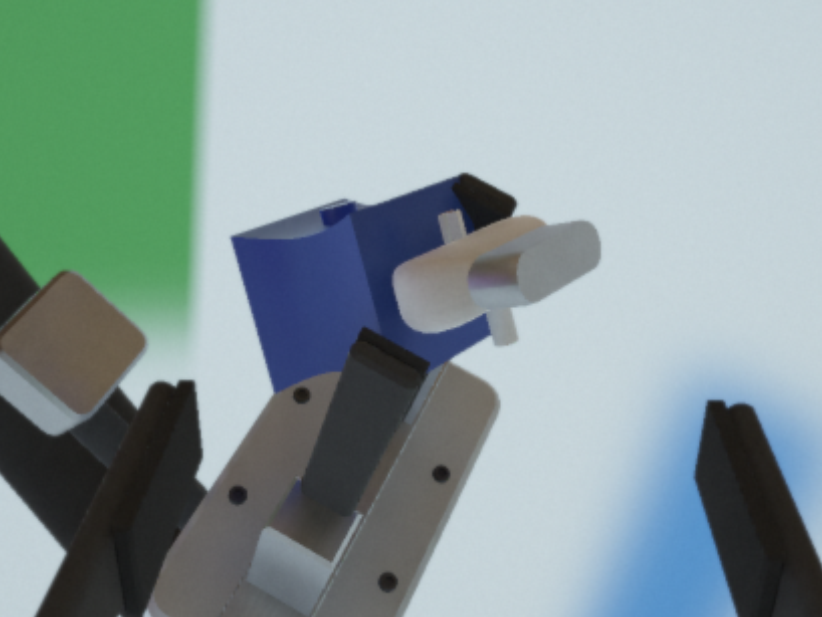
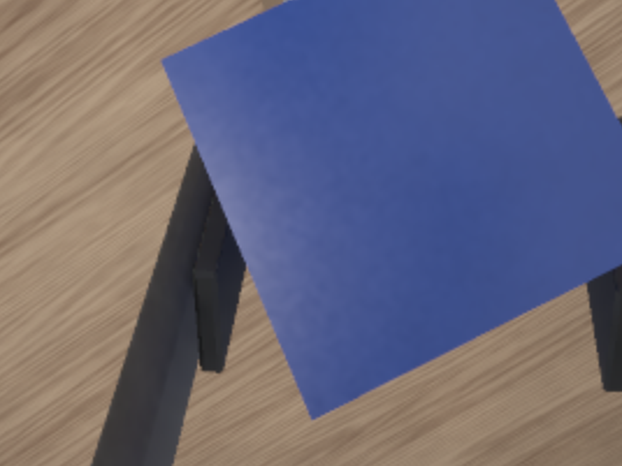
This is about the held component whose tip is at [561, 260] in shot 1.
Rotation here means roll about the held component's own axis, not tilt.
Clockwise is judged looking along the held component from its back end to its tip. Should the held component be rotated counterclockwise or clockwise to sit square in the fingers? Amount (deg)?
clockwise, 28°
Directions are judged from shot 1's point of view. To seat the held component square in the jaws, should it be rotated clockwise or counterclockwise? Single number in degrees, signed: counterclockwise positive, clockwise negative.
28
